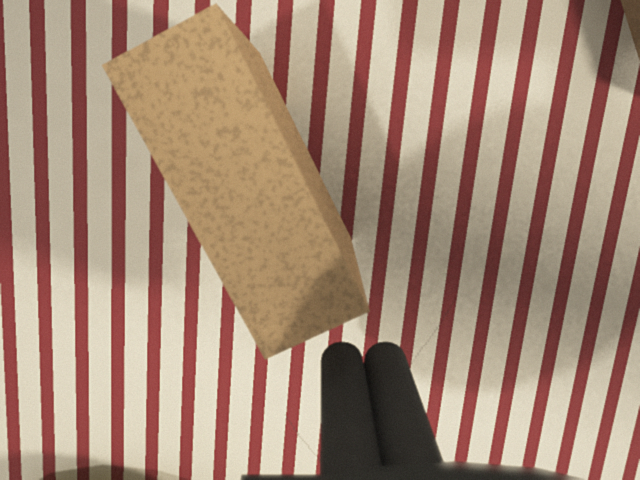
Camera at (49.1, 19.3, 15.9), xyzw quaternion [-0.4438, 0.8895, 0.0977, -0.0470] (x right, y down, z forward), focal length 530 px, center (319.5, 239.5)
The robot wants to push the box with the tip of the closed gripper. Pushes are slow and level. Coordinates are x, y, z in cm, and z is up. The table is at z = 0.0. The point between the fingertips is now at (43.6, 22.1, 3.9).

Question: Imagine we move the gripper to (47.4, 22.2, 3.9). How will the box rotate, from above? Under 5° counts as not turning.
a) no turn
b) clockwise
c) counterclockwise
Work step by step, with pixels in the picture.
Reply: The push goes from (362, 379) to (263, 260).
In the picture, it goes mostly up.
The center of mass is at (261, 176). Projected to the push's height, it's at (258, 180).
The push's line passes left of the center of mass.
Pushing up, left of the center of mass, turns it clockwise.
Answer: b
